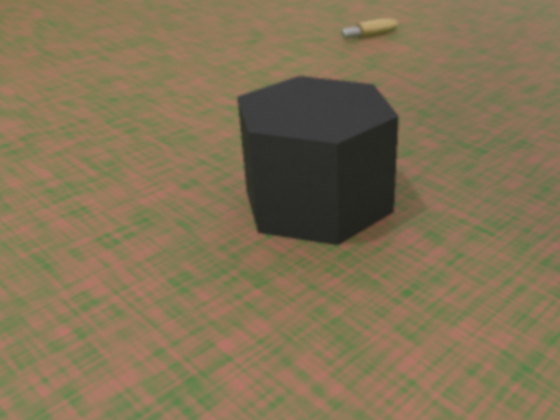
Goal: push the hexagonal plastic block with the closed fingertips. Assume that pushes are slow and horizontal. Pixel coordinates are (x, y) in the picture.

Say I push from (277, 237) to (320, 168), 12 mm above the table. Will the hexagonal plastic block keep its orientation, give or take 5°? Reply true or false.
true
